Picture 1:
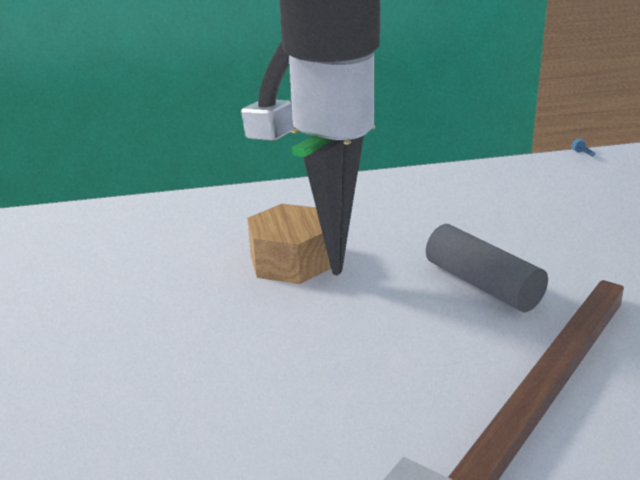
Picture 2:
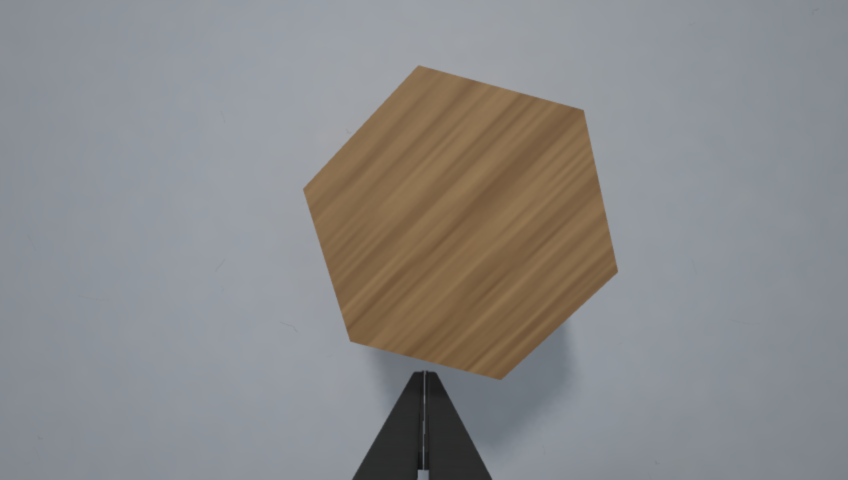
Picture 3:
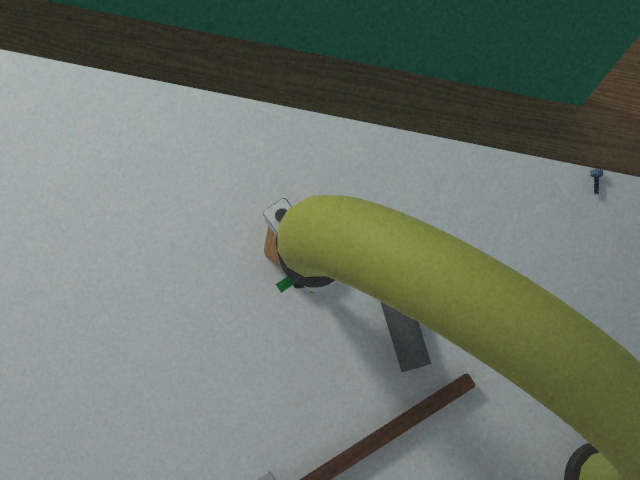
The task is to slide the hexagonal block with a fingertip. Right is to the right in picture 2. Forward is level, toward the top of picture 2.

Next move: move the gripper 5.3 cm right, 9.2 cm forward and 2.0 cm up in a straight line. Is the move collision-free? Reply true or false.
false
